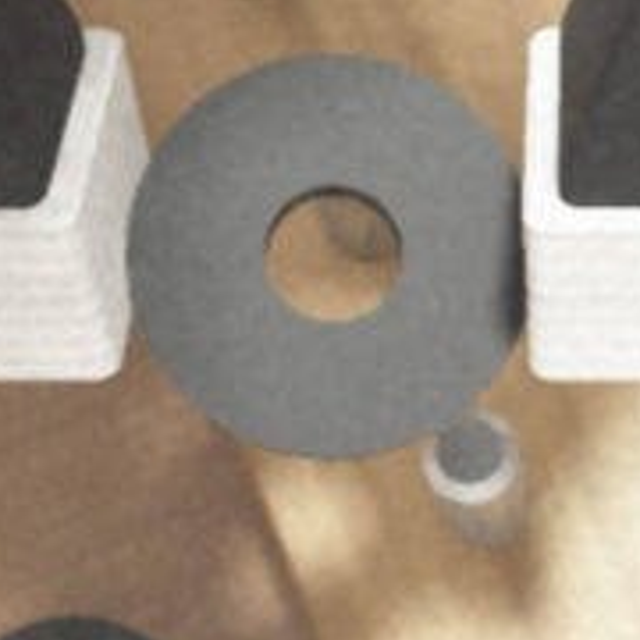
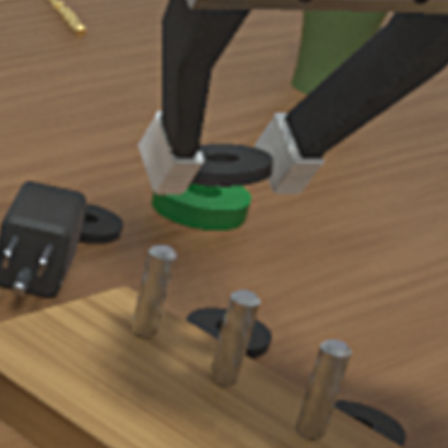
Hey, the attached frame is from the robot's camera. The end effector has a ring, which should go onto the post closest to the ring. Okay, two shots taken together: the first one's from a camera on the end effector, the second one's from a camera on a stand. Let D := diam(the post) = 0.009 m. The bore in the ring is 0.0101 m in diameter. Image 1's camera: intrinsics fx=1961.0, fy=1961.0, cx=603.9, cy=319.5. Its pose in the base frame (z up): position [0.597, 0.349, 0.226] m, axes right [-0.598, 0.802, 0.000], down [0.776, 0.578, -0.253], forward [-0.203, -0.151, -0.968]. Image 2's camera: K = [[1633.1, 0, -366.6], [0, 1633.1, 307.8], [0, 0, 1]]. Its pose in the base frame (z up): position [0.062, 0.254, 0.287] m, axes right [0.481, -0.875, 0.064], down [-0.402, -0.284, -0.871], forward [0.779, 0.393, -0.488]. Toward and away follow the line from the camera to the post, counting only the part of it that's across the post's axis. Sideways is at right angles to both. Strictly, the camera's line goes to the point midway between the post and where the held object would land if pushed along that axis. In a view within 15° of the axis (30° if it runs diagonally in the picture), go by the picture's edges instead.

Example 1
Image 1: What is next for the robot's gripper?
Tilt the ring's rear end 8° to the left and 8° toward the top of the picture, pivoting on its leading end. Shift the ring 8.4 mm to the right and 8.5 mm toward the bottom of the picture. Then slide it straight on.
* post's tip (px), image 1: [469, 451]
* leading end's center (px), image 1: [334, 262]
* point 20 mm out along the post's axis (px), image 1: [453, 405]
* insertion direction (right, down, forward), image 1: [0.00, 0.25, 0.97]
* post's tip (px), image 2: [163, 249]
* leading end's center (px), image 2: [221, 172]
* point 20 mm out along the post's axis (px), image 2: [177, 194]
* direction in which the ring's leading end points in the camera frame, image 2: [0.09, 0.92, 0.39]
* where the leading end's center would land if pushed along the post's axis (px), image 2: [198, 261]
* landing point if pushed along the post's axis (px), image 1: [380, 360]

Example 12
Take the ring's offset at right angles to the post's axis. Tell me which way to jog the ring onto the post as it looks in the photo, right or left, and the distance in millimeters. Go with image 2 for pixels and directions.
Left, 11.5 millimeters
